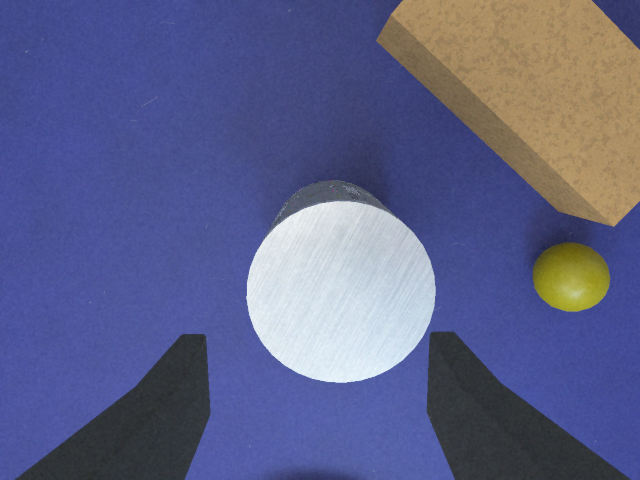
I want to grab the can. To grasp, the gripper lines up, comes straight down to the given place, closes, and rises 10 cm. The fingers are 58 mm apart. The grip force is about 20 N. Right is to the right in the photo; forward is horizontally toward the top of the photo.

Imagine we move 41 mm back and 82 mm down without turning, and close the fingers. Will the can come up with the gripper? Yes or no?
No
